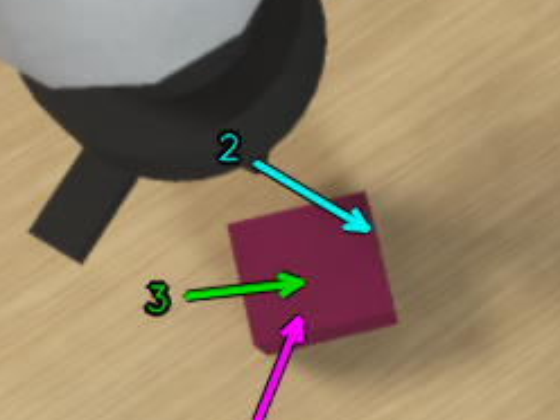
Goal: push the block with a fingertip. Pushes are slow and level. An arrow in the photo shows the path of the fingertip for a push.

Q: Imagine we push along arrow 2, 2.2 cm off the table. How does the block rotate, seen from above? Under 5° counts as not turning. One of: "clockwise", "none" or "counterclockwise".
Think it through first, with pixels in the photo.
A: The push goes from (256, 163) to (366, 228).
In the photo, it goes mostly right.
The center of mass is at (315, 275).
The push's line passes above the center of mass.
Pushing right, above the center of mass, turns it clockwise.
Answer: clockwise
